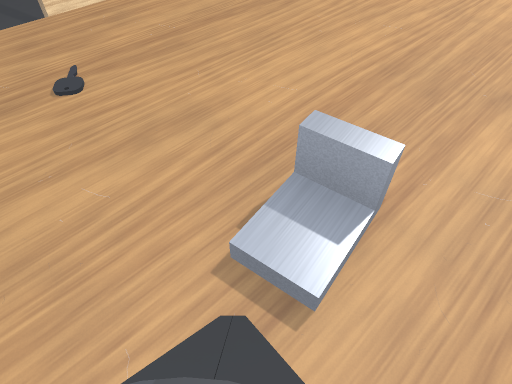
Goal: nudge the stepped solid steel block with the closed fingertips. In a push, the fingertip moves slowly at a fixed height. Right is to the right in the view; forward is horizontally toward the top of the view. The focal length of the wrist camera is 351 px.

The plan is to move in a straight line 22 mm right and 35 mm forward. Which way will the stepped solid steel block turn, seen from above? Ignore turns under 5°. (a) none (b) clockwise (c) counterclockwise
a
